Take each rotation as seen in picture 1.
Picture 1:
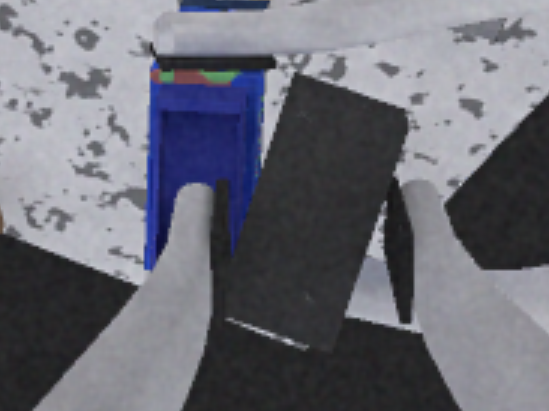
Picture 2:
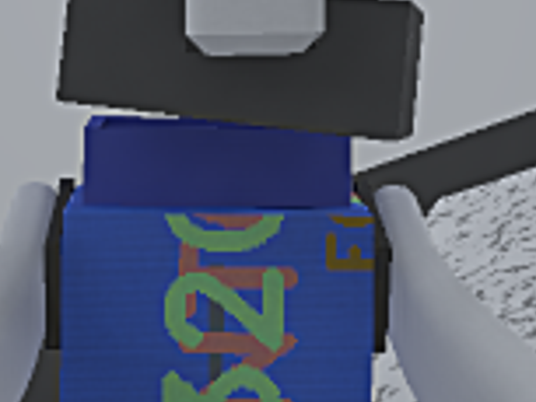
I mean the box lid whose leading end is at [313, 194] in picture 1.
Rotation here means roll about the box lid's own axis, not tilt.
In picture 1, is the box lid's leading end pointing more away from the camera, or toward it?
Away

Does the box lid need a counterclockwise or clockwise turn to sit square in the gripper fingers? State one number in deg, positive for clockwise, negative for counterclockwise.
-19

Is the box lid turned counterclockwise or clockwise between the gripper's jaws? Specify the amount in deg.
Clockwise, 19°
